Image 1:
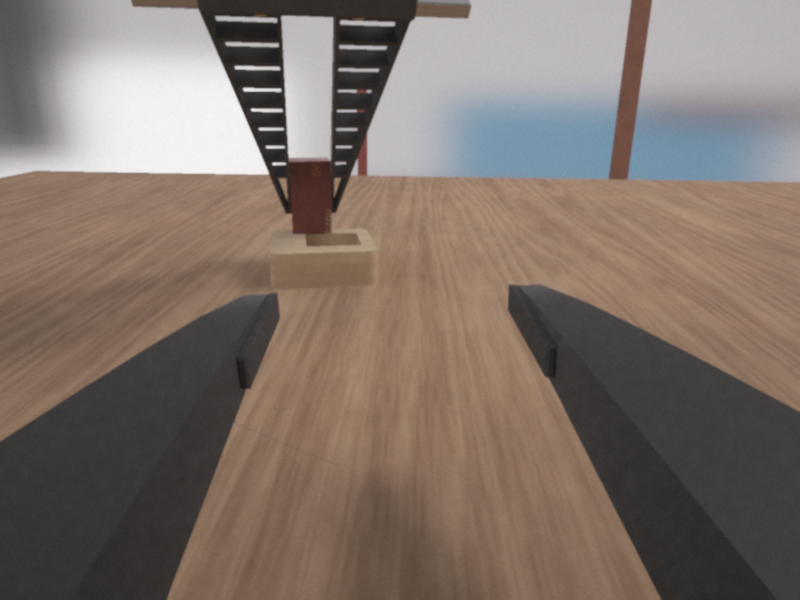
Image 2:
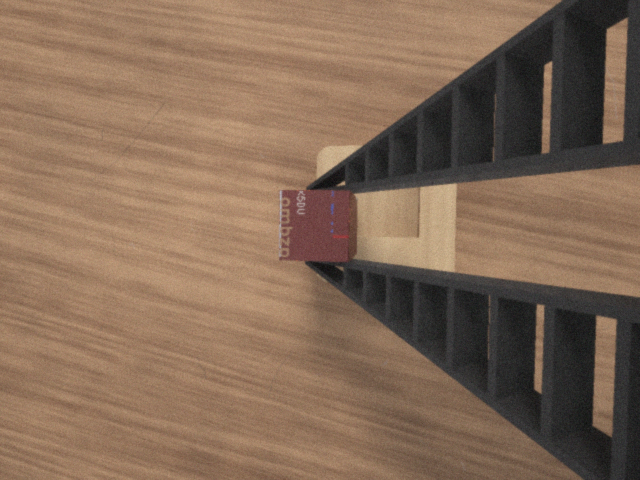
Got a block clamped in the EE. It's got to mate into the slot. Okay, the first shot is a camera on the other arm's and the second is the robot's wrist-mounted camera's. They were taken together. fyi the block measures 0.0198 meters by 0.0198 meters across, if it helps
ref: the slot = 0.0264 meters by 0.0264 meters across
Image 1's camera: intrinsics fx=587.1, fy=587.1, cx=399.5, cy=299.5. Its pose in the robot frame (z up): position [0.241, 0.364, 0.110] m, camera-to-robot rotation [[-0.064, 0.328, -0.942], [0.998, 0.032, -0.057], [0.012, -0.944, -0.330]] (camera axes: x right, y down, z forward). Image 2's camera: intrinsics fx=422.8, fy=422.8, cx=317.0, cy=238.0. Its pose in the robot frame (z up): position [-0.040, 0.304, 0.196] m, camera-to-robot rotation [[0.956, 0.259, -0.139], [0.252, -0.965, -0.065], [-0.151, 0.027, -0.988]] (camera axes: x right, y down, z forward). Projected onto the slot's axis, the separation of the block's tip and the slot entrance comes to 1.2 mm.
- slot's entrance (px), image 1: (332, 239)
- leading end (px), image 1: (311, 229)
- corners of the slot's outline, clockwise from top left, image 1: (305, 234), (356, 232), (361, 244), (306, 246)
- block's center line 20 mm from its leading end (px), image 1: (310, 191)
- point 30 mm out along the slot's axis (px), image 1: (330, 178)
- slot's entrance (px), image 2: (382, 200)
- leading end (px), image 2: (329, 225)
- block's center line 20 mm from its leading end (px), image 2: (322, 225)
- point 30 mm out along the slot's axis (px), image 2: (382, 193)
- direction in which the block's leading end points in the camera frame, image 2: [0.15, -0.03, 0.99]
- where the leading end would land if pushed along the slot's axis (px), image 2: (330, 225)
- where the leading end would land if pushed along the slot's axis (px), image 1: (311, 231)
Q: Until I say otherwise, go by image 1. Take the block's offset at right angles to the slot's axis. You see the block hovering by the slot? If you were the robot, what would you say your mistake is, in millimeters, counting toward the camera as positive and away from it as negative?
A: -18.2 mm
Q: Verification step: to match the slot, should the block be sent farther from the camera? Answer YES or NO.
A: NO
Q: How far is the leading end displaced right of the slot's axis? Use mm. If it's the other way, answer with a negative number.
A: -10.3
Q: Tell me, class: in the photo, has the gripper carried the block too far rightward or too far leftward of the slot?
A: It has carried it too far leftward.
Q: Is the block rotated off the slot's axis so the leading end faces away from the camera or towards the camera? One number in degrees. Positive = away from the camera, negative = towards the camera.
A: 0
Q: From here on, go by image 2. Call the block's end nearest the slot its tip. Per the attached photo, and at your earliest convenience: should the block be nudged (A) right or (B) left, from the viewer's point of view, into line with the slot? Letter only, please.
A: A
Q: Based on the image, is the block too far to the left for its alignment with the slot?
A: Yes
